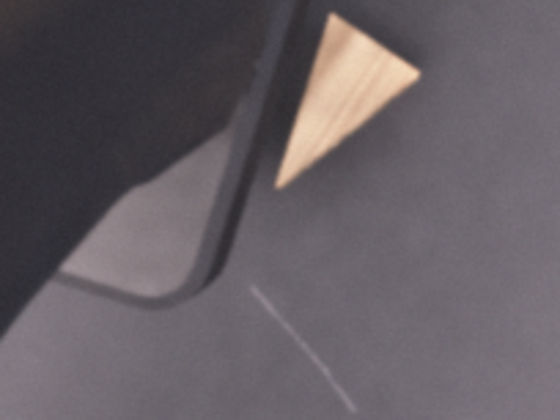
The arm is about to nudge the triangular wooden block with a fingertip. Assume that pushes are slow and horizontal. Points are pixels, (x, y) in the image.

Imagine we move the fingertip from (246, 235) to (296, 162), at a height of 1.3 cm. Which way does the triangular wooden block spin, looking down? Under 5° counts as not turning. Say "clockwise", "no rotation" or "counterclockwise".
no rotation
